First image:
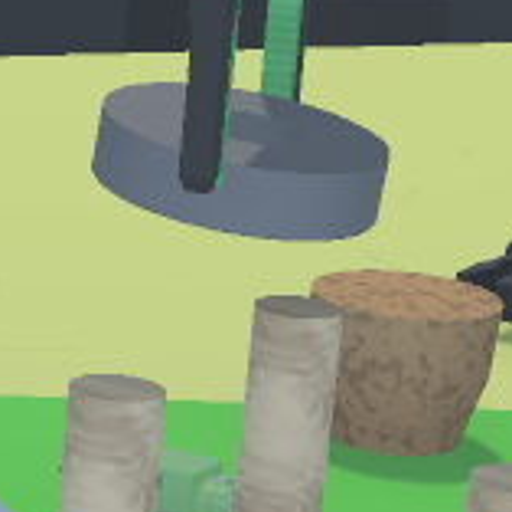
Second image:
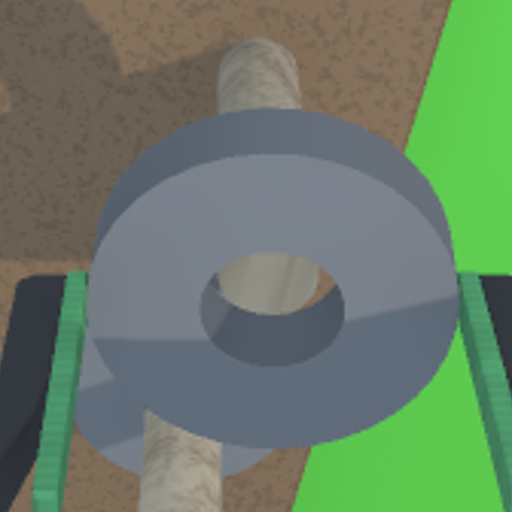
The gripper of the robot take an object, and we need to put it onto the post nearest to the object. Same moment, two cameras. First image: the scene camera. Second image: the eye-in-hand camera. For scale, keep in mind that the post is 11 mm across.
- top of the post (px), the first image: [298, 306]
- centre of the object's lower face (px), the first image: [234, 193]
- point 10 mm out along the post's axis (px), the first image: [307, 226]
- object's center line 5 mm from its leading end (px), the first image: [241, 154]
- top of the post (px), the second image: [268, 275]
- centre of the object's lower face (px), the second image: [272, 259]
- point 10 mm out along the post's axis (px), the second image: [271, 324]
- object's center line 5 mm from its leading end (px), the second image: [272, 289]
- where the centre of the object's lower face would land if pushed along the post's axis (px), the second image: [269, 199]
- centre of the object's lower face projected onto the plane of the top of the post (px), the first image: [224, 295]
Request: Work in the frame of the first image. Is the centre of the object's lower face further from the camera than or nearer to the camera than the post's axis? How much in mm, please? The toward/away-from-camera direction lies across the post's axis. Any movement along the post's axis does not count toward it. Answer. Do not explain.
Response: further, 1.8 mm
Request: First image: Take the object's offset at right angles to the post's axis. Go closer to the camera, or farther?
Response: Closer.
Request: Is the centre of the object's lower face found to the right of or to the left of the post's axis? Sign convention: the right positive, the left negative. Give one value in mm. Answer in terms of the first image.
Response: -9.2
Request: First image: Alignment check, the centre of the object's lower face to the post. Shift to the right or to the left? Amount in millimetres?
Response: right, 9.2 mm
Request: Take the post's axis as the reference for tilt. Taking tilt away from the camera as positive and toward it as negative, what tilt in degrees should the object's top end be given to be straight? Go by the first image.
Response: +3°
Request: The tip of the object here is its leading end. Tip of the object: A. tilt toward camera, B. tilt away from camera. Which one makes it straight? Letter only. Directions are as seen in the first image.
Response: A
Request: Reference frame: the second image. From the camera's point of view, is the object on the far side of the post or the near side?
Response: The near side
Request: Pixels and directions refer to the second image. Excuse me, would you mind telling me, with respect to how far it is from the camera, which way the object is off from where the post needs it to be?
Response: Too near the camera
